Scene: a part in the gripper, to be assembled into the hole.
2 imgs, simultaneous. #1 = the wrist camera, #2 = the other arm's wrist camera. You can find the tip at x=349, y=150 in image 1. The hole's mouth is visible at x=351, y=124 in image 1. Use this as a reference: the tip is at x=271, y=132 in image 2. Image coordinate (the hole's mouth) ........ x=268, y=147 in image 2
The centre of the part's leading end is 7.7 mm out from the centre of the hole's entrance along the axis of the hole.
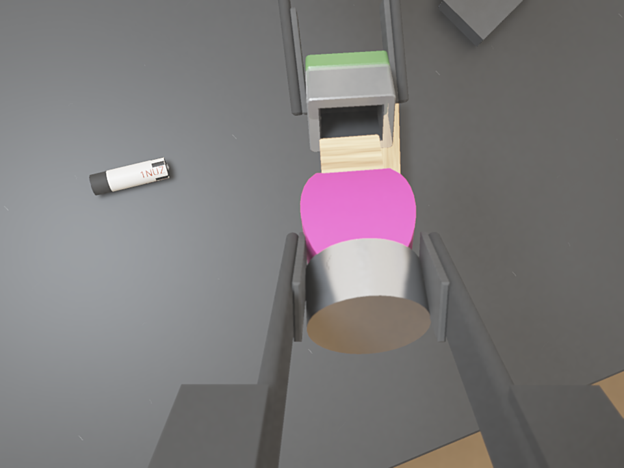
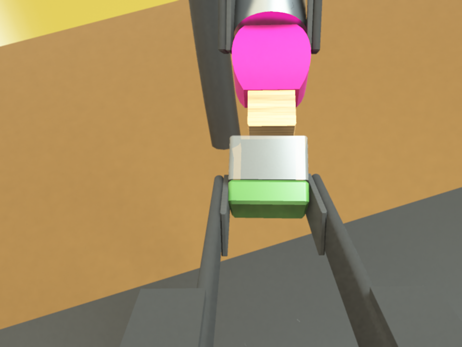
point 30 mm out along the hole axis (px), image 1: x=358, y=191
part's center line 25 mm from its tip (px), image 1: x=355, y=210
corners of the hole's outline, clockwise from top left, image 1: x=320, y=109, x=382, y=105, x=381, y=139, x=321, y=142
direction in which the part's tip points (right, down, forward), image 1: [-0.04, -0.79, 0.61]
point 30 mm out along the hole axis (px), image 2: x=268, y=77
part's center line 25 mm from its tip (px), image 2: x=270, y=78
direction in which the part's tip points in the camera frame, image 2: [-0.02, 0.93, -0.37]
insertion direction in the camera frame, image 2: [-0.03, 0.94, -0.33]
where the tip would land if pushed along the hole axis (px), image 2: x=271, y=151
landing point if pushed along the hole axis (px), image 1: x=347, y=135

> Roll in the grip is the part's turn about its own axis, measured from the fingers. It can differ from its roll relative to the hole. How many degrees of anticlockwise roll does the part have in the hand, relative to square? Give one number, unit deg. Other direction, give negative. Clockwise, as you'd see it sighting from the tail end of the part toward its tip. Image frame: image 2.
2

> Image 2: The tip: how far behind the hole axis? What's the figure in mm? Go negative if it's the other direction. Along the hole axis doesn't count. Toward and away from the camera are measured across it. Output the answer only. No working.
4.1

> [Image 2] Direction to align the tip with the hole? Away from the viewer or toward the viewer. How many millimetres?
toward, 4.1 mm

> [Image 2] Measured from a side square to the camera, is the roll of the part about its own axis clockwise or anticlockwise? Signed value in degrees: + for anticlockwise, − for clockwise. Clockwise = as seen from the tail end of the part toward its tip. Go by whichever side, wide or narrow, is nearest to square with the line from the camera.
1

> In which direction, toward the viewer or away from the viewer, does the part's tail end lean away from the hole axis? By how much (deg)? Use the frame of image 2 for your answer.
away, 3°

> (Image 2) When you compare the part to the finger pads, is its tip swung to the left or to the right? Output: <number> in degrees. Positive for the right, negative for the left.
3

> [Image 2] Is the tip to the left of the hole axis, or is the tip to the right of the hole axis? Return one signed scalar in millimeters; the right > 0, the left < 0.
1.2

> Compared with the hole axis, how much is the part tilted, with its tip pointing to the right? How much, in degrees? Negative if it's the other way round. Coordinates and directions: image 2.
1
